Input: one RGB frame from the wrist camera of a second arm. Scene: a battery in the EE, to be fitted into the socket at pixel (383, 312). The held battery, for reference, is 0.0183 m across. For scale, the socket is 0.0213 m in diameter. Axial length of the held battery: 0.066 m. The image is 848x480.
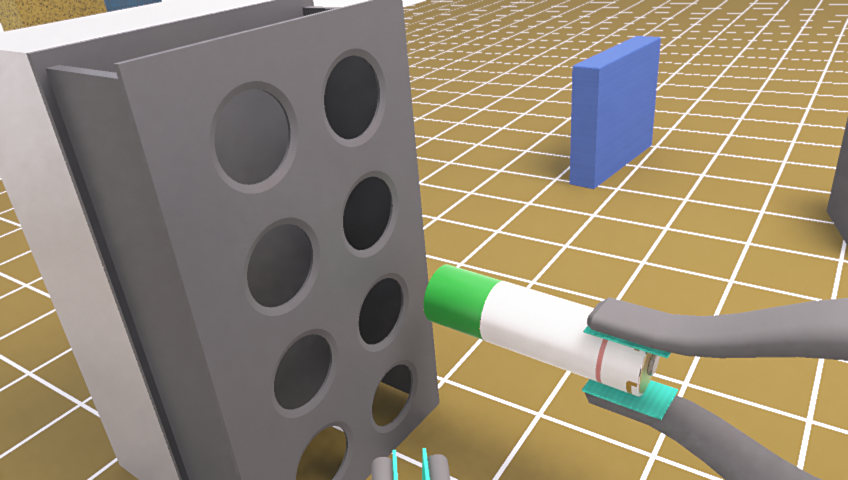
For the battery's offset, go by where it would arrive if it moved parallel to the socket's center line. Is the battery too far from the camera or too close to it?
Too far from the camera, by 9.5 mm.
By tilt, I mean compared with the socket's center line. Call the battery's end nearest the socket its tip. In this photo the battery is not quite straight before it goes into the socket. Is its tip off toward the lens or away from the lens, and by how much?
Toward the lens, 3°
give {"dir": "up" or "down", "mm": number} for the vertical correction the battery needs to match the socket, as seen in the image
{"dir": "down", "mm": 11.1}
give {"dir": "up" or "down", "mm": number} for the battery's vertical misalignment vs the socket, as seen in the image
{"dir": "up", "mm": 11.1}
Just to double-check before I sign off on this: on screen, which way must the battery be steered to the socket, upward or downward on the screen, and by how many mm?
Downward, 11.1 mm
